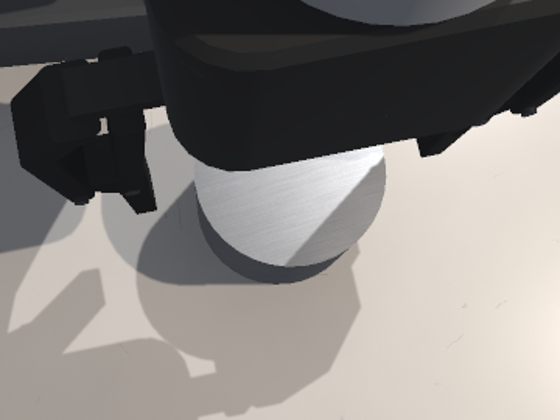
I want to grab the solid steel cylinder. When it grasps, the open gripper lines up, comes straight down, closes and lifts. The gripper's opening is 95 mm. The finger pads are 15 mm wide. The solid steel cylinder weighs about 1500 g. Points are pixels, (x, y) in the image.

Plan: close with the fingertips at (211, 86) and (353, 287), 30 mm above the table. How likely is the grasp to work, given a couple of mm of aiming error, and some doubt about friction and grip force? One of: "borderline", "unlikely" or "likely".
likely
